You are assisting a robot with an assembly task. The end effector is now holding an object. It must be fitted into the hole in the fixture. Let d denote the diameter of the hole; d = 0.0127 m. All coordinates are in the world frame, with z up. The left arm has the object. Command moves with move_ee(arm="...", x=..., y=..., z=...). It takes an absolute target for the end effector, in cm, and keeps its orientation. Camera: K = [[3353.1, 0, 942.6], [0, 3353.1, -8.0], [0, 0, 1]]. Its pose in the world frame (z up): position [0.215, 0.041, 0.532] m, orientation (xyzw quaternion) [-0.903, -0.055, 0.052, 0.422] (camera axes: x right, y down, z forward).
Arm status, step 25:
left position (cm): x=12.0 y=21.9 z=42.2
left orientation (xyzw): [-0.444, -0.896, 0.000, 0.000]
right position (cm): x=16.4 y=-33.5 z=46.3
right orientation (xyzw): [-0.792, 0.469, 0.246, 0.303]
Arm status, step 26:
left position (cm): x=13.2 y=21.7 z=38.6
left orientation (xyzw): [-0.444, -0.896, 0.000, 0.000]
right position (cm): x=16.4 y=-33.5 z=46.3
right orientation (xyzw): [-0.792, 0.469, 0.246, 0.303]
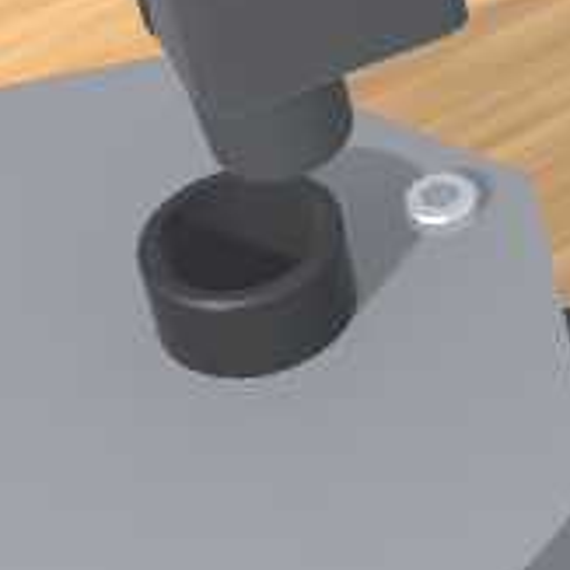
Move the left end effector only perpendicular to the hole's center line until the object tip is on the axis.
move_ee(arm="left", x=12.8, y=21.4, z=38.6)
